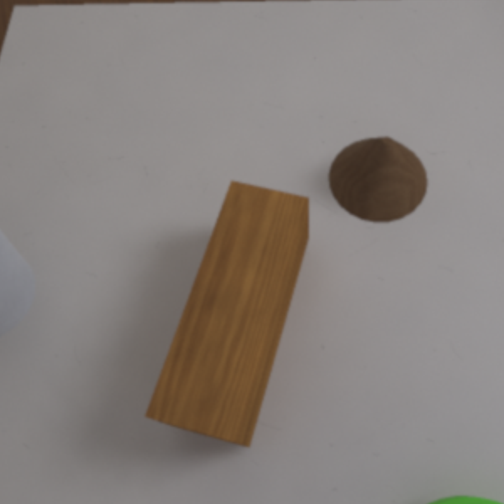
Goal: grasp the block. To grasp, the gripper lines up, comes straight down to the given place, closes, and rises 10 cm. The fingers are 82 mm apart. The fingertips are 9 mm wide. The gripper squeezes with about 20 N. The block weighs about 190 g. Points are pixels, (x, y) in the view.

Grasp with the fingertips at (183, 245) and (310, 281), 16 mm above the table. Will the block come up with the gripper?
Yes.
